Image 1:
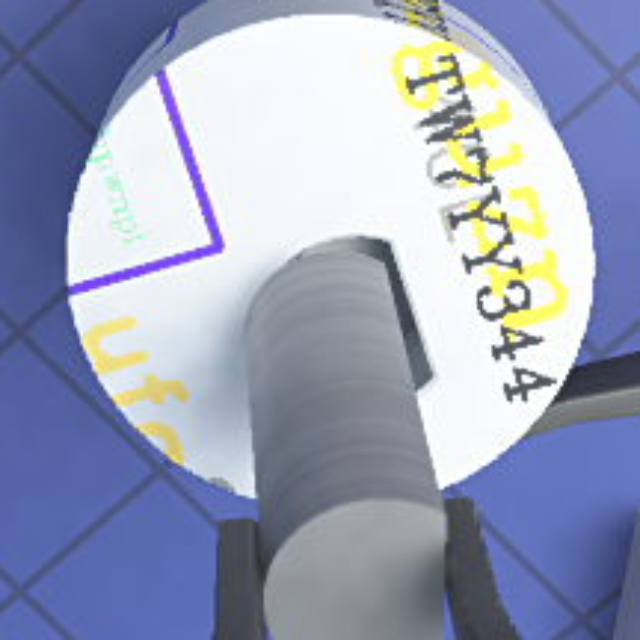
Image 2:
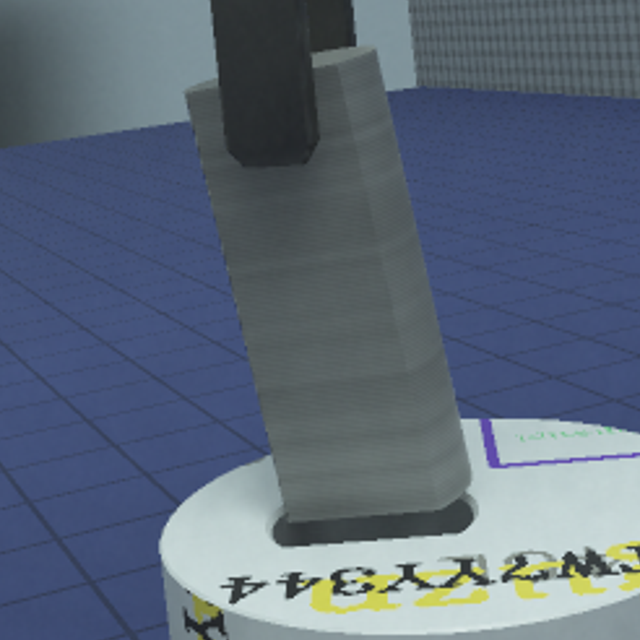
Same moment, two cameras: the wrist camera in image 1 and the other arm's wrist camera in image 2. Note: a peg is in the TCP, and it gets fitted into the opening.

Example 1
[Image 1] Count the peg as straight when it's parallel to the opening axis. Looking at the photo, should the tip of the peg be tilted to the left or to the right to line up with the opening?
To the right.
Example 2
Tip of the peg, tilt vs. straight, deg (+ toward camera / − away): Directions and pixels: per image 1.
6°
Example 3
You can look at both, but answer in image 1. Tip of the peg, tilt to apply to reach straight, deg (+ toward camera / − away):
-6°
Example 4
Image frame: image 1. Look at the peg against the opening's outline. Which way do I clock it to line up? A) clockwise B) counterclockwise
B
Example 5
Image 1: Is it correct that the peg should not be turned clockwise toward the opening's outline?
Yes
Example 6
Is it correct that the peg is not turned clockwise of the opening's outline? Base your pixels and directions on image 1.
No
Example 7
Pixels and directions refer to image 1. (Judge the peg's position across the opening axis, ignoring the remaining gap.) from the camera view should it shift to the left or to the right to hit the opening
to the right
